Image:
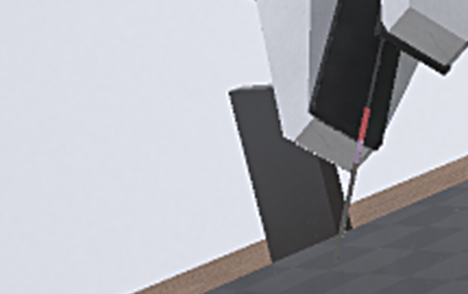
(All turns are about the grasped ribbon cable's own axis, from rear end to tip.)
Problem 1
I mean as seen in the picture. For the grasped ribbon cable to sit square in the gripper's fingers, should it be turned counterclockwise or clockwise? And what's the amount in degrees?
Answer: clockwise, 24°
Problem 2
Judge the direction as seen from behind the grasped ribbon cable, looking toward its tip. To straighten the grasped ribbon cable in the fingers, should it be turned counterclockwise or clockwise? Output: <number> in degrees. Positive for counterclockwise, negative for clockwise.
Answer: 24
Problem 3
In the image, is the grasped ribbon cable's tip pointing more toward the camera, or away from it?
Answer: toward
